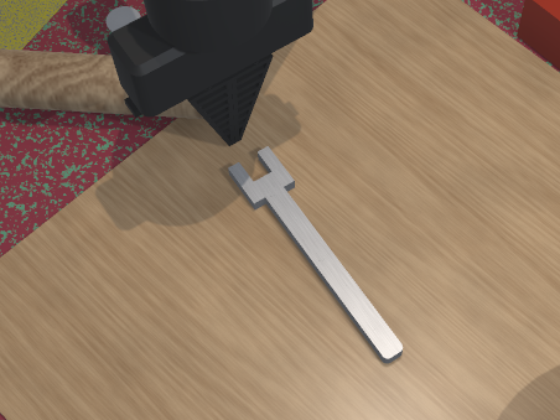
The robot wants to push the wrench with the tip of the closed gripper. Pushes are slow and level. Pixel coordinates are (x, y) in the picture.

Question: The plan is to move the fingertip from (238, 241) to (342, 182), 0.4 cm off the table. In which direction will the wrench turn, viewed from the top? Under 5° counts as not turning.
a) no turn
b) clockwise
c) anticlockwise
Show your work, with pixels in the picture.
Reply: In the picture, it goes mostly right.
The center of mass is at (311, 245).
The push's line passes above the center of mass.
Pushing right, above the center of mass, turns it clockwise.
Answer: b
